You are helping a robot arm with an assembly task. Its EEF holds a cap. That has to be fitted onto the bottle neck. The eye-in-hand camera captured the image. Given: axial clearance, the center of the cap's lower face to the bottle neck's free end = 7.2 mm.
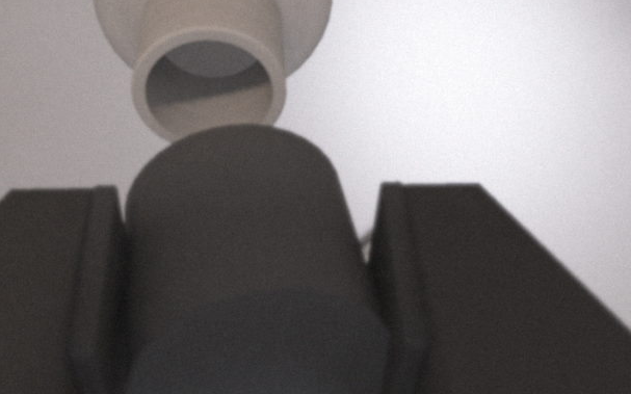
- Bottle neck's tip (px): (209, 94)
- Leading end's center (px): (235, 207)
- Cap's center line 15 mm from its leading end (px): (256, 334)
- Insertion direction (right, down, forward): [-0.07, -0.59, 0.80]
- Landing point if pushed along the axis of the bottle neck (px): (235, 158)
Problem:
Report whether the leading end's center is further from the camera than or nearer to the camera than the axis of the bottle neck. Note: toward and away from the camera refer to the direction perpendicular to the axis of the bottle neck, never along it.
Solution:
Further
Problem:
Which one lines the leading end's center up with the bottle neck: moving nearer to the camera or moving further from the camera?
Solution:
Nearer
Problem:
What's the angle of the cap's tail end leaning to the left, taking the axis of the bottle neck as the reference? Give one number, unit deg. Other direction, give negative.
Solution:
-7
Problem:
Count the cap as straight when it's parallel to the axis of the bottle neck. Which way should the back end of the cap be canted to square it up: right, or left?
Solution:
It should be canted left.
